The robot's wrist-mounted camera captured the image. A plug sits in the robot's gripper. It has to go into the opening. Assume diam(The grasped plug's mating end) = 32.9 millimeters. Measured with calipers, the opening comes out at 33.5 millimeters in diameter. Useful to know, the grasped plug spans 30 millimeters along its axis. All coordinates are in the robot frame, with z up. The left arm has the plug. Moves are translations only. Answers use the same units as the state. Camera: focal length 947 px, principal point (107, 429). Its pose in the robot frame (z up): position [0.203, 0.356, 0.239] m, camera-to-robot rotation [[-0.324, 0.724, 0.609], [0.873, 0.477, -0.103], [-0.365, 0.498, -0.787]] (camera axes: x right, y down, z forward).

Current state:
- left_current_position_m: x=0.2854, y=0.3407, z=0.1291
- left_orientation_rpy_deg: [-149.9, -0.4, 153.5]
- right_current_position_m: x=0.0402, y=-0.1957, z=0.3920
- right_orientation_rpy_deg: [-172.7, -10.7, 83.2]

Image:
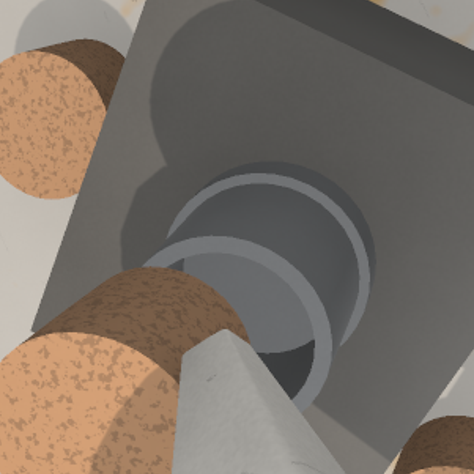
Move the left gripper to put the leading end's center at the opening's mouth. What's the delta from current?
x=0.0032, y=0.0068, z=-0.0187

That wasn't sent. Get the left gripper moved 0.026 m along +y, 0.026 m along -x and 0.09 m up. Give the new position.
x=0.2594, y=0.3667, z=0.2191
